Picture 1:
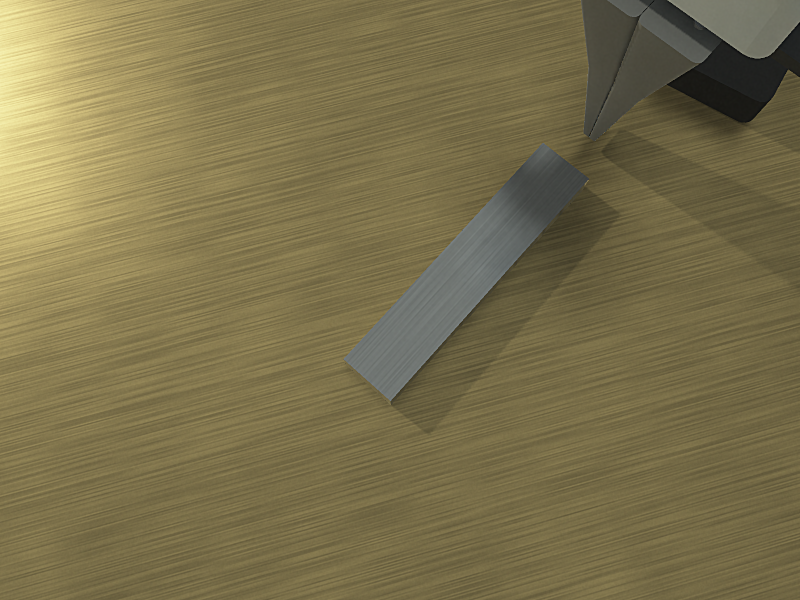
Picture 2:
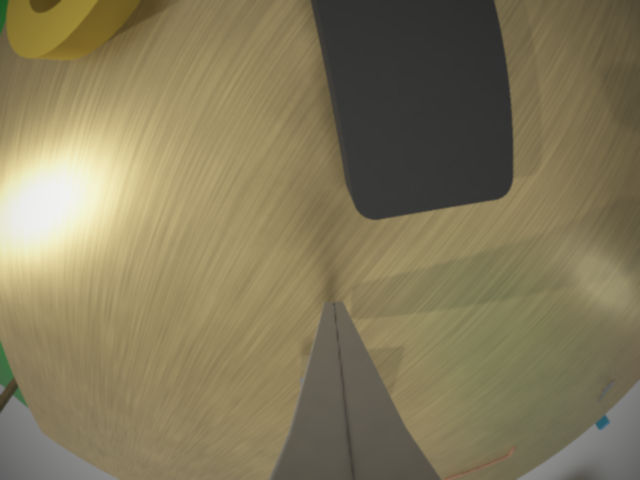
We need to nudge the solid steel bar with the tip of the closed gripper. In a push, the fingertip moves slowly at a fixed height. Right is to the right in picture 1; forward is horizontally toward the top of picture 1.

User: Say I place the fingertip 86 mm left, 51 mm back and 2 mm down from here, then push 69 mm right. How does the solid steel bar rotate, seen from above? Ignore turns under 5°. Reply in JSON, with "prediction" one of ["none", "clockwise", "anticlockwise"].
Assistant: {"prediction": "clockwise"}
